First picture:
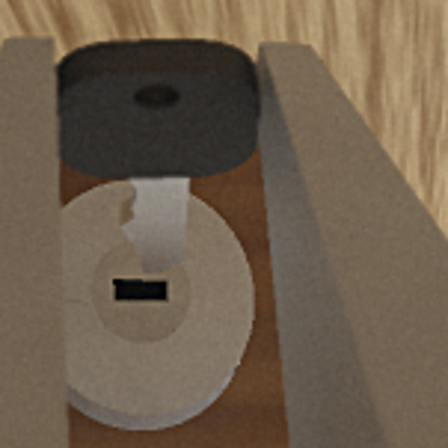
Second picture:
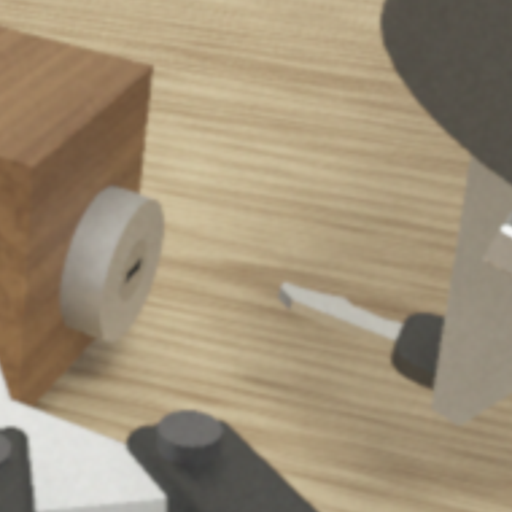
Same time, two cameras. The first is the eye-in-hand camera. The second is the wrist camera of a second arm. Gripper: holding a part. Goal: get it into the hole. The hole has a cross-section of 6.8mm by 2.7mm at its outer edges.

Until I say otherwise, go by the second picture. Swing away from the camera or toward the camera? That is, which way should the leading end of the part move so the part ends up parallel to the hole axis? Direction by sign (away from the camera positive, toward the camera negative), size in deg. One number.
6
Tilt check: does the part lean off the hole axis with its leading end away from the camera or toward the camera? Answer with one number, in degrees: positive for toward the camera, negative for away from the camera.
6
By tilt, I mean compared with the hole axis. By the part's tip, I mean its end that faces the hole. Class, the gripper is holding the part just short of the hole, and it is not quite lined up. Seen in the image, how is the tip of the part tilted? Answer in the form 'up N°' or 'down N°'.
up 4°
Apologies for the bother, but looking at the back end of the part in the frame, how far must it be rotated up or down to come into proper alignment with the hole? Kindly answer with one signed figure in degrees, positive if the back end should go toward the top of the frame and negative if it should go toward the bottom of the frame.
+4°
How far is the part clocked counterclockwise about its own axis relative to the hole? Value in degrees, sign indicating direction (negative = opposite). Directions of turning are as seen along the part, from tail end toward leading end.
0
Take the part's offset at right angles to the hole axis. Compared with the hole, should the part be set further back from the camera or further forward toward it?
Further back
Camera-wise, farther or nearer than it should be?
Nearer
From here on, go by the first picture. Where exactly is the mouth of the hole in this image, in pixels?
[140, 290]
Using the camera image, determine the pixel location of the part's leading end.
[151, 262]
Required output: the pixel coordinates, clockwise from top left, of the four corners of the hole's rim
[113, 279], [167, 279], [168, 301], [113, 301]
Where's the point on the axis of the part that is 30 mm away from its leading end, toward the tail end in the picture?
[154, 115]
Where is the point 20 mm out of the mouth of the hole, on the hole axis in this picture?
[150, 236]
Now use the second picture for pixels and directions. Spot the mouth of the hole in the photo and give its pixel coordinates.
[133, 270]
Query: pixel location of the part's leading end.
[280, 290]
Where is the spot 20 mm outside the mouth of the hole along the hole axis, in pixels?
[232, 303]
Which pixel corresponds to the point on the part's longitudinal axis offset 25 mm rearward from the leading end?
[417, 344]
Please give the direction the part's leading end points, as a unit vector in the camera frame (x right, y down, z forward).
[-0.86, -0.34, 0.37]
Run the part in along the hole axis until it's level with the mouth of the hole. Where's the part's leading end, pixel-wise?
[137, 244]
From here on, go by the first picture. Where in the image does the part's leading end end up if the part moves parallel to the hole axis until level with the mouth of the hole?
[136, 337]
